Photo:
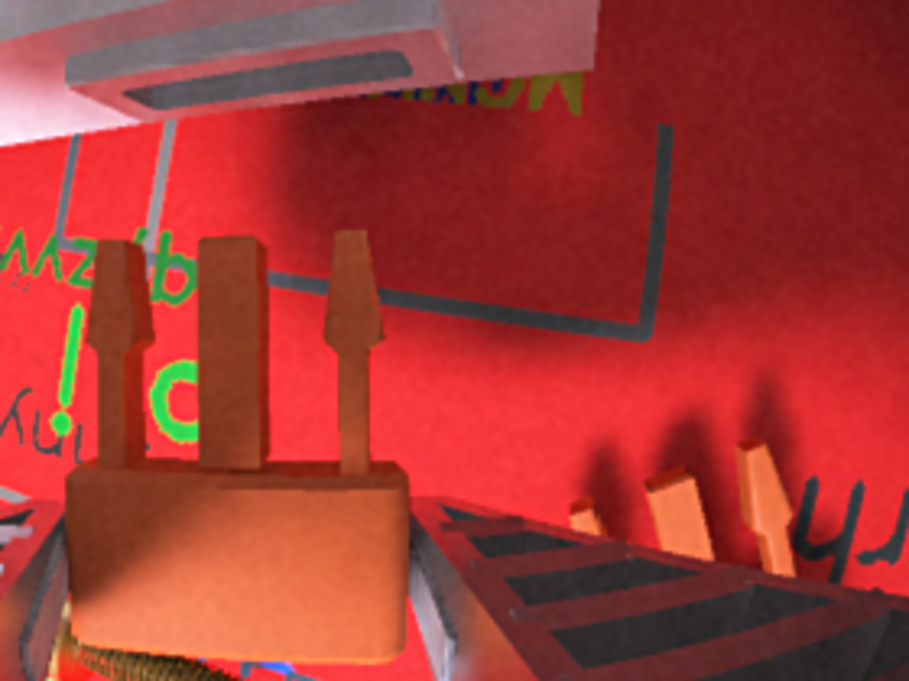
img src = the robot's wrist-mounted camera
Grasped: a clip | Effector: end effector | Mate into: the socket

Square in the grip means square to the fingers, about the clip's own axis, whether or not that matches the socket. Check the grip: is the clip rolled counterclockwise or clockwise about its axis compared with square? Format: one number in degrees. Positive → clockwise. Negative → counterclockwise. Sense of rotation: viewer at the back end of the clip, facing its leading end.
-11

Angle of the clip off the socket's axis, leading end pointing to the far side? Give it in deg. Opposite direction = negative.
0

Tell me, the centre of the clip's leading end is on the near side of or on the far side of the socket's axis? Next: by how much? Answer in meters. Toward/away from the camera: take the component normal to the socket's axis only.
Far side, 0.0008 m

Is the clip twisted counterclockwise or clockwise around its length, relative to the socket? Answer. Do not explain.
Clockwise

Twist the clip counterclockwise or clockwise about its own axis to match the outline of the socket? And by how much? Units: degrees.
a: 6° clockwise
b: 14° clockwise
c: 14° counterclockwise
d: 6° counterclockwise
c

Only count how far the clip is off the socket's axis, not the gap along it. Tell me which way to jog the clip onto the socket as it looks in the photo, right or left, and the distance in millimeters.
Right, 2.8 millimeters

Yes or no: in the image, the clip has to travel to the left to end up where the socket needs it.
No

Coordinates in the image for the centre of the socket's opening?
(263, 82)

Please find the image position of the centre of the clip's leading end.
(233, 239)

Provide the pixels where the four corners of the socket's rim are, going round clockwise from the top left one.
(115, 91), (399, 48), (417, 76), (155, 111)

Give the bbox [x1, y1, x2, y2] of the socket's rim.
[115, 48, 417, 111]

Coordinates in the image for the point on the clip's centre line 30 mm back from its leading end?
(237, 576)

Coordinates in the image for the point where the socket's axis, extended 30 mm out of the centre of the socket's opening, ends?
(268, 423)

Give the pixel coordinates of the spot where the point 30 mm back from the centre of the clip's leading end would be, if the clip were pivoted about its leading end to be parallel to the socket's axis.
(237, 576)

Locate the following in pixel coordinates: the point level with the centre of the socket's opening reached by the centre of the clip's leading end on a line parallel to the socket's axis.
(232, 85)
